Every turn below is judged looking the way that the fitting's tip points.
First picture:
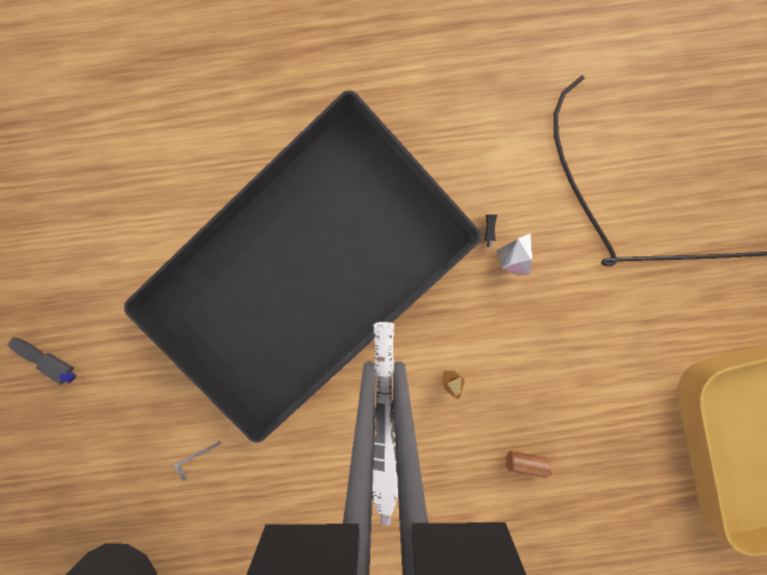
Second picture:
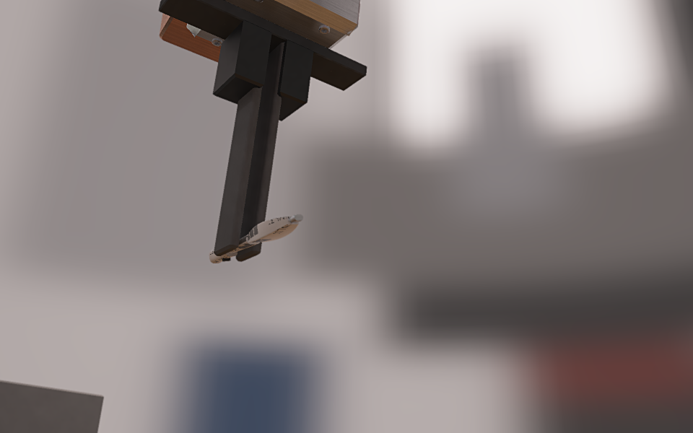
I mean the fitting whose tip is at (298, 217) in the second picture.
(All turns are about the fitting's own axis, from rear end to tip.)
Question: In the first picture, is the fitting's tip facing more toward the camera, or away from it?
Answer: Away
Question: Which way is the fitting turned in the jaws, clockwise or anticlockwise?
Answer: Clockwise
